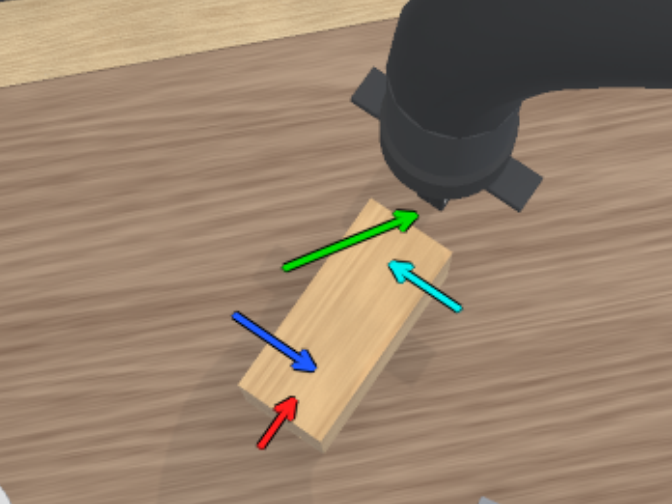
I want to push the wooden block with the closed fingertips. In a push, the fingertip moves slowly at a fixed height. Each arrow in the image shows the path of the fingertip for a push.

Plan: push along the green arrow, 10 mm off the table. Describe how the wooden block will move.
It slides, and turns clockwise by about 20° (seen from above).
